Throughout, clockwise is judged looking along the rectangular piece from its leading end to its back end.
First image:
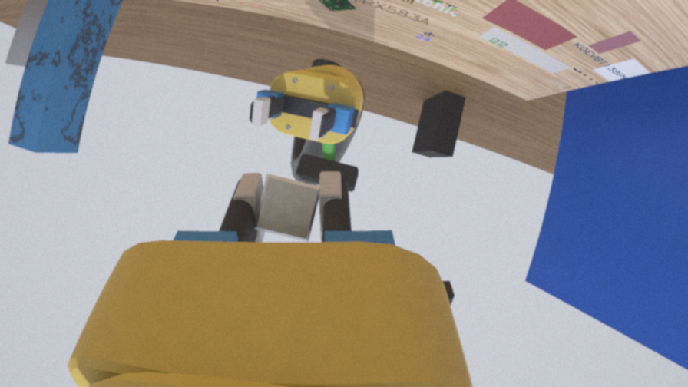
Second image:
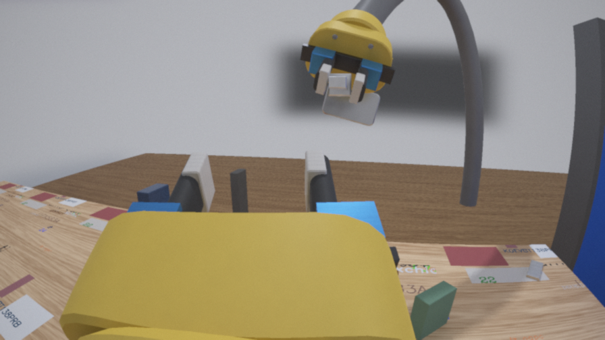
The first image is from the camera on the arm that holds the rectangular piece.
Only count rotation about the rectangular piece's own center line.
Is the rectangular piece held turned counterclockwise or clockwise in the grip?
Counterclockwise
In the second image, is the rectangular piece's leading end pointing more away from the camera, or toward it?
Toward
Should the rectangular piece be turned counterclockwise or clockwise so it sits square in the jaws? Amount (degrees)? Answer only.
Clockwise, 15°
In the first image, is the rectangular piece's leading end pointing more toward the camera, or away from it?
Away
